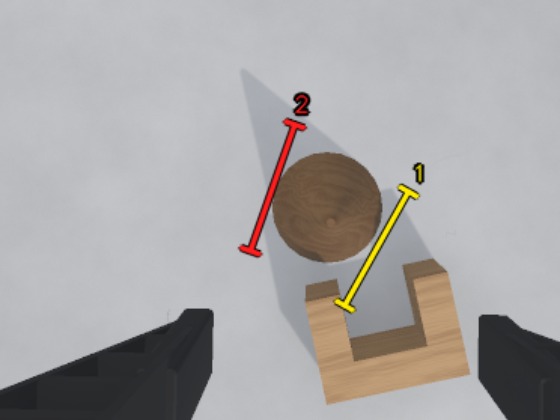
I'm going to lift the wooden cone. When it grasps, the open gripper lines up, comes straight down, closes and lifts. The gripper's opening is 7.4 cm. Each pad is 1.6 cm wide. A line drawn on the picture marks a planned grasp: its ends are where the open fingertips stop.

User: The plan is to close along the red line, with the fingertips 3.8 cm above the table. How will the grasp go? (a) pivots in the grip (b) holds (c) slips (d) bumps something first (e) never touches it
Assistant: e
